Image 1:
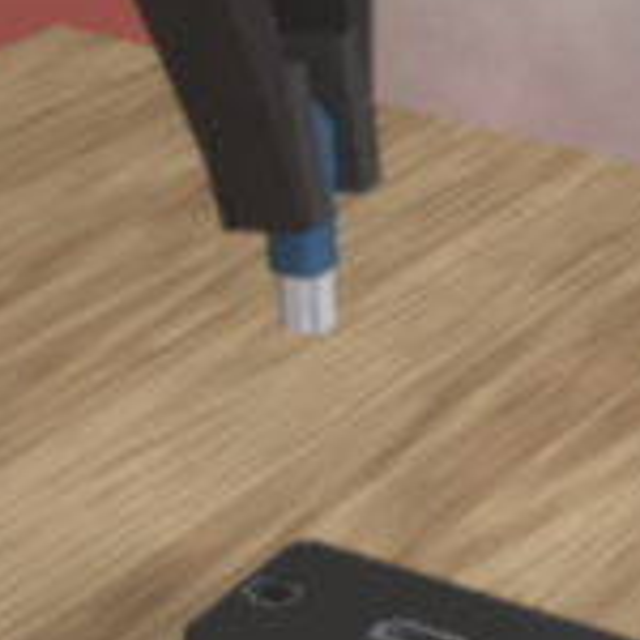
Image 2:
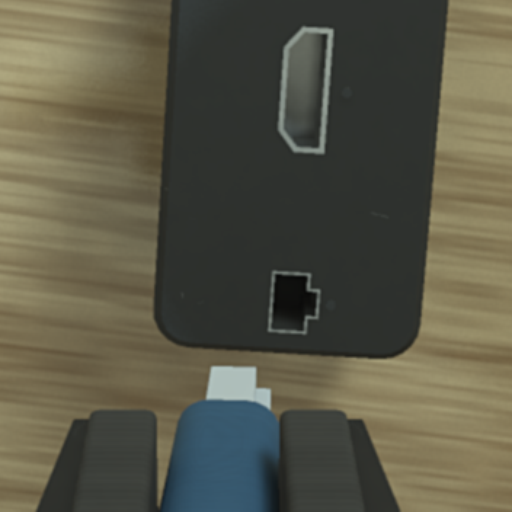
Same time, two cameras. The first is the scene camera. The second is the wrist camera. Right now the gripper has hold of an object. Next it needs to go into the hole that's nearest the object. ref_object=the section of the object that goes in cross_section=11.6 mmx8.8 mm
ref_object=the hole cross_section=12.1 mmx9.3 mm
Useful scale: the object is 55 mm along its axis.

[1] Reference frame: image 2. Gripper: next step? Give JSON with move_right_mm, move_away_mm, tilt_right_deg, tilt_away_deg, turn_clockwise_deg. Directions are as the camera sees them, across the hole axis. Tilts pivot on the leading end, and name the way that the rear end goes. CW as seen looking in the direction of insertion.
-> {"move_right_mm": 11.6, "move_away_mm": 7.9, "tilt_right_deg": 4, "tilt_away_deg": -2, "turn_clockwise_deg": 4}
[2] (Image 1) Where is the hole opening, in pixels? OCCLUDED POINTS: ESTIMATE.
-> (272, 591)
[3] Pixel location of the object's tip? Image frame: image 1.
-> (306, 326)
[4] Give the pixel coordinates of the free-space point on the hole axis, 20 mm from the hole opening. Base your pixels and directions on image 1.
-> (268, 523)
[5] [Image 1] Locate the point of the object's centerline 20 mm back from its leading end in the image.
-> (302, 247)
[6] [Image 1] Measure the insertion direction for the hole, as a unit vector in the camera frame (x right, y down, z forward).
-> [0.02, 0.85, 0.53]
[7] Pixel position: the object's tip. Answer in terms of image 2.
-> (233, 403)
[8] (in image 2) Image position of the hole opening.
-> (289, 302)
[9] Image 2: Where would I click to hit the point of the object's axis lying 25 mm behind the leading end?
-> (224, 485)
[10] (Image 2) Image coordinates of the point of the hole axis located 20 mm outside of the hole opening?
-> (295, 334)
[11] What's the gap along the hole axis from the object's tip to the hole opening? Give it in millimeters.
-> 70.2 mm
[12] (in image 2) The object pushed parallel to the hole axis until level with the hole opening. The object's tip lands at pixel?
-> (229, 271)
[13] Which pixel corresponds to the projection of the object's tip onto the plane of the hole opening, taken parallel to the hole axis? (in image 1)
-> (319, 573)
